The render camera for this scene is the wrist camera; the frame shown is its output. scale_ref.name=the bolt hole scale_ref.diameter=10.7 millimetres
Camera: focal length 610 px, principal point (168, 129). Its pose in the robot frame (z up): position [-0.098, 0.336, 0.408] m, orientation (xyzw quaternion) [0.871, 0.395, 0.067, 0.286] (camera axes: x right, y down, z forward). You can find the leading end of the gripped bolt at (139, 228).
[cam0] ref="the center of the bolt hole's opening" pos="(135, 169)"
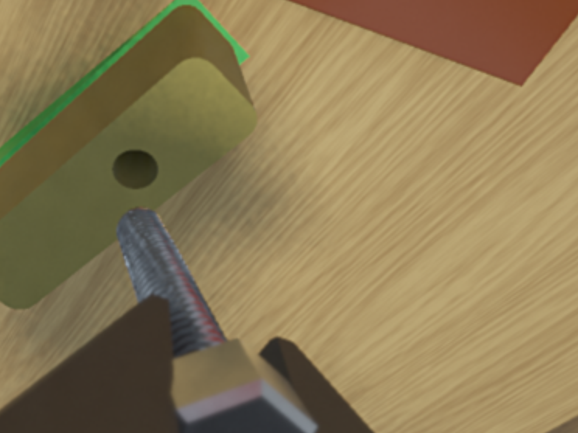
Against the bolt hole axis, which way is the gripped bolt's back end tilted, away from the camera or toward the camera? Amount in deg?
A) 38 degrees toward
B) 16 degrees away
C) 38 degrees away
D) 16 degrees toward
D

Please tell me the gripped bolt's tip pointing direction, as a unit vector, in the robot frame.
[0.07, -0.47, -0.88]

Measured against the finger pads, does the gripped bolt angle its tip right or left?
left

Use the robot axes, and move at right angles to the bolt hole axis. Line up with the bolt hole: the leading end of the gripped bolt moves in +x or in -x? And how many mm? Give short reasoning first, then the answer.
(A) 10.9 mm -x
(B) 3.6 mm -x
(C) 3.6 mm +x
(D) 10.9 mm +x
Move right ≈ -1.4 mm, along [0.72, 0.68, -0.12]
Move away from the camera ≈ -3.7 mm, along [0.69, -0.71, 0.13]
x: -1.4 × 0.72 + -3.7 × 0.69 = -3.6 mm
=> B

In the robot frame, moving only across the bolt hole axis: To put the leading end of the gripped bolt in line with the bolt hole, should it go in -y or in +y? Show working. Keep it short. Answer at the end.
Move right ≈ -1.4 mm, along [0.72, 0.68, -0.12]
Move away from the camera ≈ -3.7 mm, along [0.69, -0.71, 0.13]
y: -1.4 × 0.68 + -3.7 × -0.71 = 1.7 mm
=> +y

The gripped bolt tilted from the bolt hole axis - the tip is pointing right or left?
left

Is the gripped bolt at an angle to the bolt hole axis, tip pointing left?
yes

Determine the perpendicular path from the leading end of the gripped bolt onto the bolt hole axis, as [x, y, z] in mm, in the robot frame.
[-3.6, 1.6, -0.3]

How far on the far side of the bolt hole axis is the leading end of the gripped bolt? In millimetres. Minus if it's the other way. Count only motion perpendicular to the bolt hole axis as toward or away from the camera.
3.7

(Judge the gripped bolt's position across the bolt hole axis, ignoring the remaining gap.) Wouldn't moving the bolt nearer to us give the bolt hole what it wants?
Yes

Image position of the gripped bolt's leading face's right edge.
(161, 228)

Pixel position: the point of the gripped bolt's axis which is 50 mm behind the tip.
(197, 365)

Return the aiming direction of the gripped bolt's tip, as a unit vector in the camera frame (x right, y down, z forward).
[-0.20, -0.20, 0.96]

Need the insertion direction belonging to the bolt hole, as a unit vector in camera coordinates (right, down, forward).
[-0.02, -0.45, 0.89]

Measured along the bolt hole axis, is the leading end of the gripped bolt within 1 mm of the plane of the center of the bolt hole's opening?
no

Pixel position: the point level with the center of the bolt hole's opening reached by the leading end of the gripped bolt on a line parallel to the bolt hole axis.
(140, 183)
